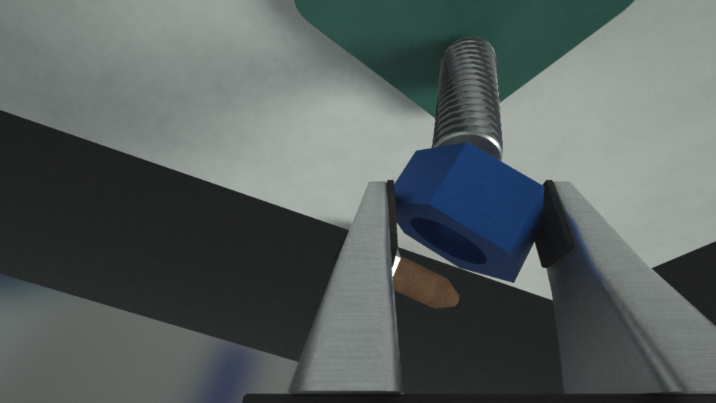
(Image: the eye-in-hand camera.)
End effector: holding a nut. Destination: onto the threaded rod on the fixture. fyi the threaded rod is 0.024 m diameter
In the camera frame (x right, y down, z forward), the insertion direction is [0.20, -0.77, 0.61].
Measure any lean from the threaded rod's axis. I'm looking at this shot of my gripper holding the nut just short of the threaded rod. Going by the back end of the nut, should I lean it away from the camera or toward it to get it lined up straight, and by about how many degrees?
Toward the camera, 13°
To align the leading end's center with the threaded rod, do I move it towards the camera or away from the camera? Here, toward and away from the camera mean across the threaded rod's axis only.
Away
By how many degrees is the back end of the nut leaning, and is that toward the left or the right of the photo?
25°, toward the left.
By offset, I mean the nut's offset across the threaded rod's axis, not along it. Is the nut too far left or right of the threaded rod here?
right
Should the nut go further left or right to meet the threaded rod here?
left
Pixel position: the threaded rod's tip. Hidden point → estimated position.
(465, 159)
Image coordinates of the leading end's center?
(478, 186)
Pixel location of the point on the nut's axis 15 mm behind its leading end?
(455, 226)
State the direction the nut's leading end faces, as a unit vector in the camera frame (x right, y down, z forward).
[0.54, -0.81, 0.25]
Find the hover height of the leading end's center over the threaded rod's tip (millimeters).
13
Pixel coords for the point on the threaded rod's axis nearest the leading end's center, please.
(465, 189)
